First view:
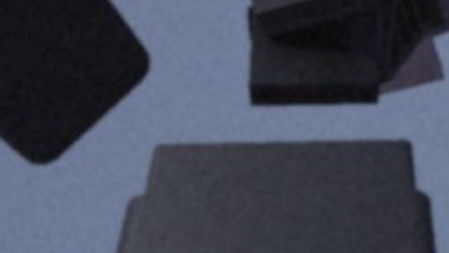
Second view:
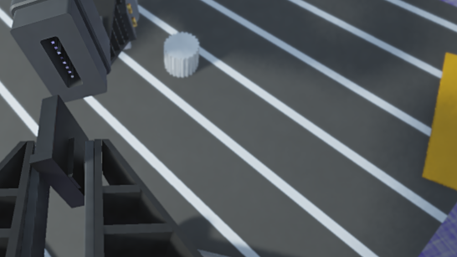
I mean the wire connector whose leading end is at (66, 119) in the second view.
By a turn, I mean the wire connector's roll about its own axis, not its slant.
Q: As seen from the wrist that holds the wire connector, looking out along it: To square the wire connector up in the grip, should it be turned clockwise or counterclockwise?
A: Clockwise
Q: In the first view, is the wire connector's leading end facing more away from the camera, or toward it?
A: Toward
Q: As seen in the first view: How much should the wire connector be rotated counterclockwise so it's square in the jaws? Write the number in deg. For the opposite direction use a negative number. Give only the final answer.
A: 20
